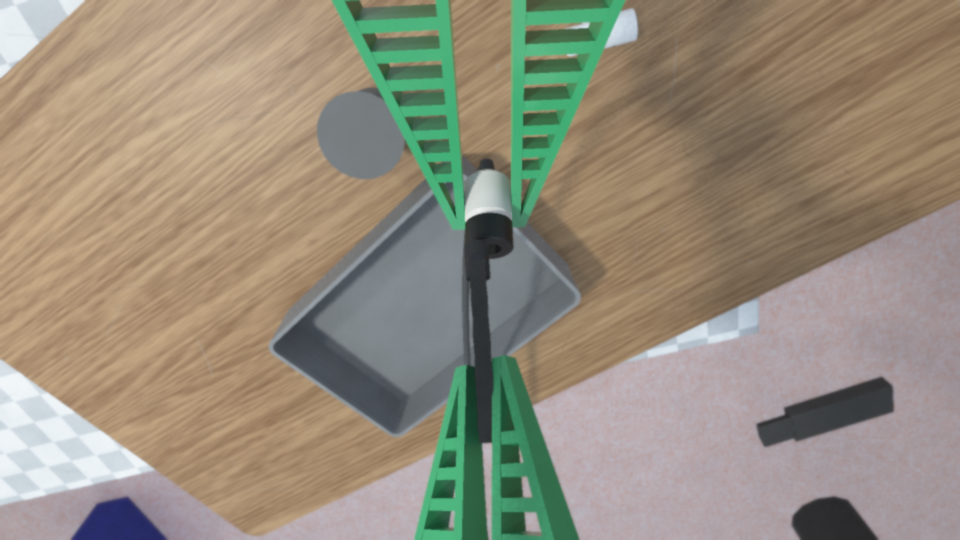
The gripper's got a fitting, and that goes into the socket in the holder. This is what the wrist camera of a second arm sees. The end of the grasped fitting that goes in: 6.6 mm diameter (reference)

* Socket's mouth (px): [489, 249]
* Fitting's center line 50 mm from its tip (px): [488, 436]
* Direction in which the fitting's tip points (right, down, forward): [-0.06, -0.95, 0.32]
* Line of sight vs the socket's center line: 63 deg
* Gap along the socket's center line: 1.2 mm
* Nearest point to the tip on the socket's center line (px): [489, 253]
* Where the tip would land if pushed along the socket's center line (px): [476, 239]

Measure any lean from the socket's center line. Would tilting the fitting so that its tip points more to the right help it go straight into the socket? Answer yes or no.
yes

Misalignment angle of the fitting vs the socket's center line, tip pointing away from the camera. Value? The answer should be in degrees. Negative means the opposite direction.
-5

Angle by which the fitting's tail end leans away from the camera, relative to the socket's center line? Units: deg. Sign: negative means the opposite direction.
+5

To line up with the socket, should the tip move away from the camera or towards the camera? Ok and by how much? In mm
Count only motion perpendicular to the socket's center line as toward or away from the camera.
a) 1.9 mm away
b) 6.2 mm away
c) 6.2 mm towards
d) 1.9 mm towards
b

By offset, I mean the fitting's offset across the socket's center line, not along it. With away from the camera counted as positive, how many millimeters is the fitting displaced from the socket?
-6.2 mm
